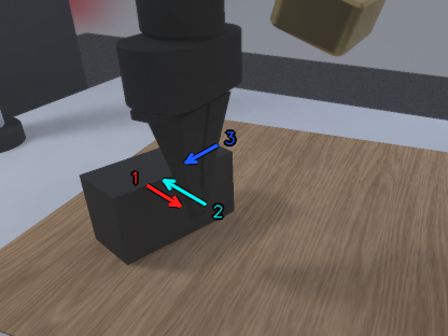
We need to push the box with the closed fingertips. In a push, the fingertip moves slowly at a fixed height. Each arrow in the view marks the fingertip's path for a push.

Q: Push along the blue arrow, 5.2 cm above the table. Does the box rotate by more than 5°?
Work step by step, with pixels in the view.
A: The push goes from (216, 145) to (186, 162).
In the view, it goes mostly left.
The center of mass is at (164, 195). Projected to the push's height, it's at (161, 176).
The push's line passes through the center of mass.
Pushing left, through the center of mass, slides it with almost no turn.
Answer: No
